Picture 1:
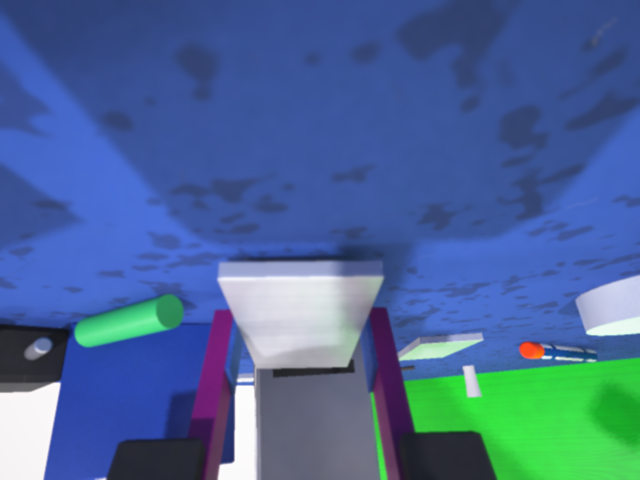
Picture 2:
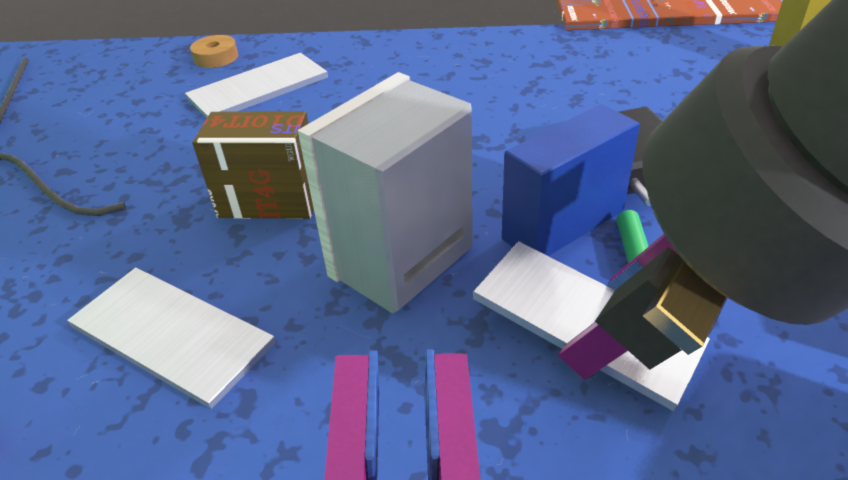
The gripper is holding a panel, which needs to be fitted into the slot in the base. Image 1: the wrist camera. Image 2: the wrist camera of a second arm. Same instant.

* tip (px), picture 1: (301, 362)
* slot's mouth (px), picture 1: (314, 367)
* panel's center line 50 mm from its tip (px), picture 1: (301, 312)
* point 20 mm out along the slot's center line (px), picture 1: (321, 361)
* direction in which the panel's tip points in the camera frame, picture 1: [-0.03, 0.51, 0.86]
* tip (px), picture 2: (495, 268)
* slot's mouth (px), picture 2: (435, 254)
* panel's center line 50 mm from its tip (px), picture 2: (623, 336)
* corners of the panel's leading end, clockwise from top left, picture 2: (518, 241), (516, 248), (472, 298), (473, 291)
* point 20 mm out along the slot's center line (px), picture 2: (477, 277)
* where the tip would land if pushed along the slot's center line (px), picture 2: (448, 243)
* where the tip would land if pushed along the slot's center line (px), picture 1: (295, 368)
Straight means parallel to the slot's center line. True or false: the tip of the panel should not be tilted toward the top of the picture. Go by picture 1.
False
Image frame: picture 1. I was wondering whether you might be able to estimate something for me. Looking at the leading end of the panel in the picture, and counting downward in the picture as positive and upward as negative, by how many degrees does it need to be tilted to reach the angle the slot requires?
-7.1°
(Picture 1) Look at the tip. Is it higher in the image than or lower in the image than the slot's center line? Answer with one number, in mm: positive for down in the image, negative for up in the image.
1
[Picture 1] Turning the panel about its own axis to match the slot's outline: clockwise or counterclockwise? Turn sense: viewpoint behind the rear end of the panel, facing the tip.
counterclockwise
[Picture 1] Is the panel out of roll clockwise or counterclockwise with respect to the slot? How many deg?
clockwise, 3.1°
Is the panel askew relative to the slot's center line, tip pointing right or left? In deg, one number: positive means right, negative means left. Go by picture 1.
6.5
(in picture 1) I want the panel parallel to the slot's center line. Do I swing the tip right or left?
left
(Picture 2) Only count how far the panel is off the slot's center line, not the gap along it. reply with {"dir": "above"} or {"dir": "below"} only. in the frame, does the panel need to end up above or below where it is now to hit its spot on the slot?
{"dir": "below"}
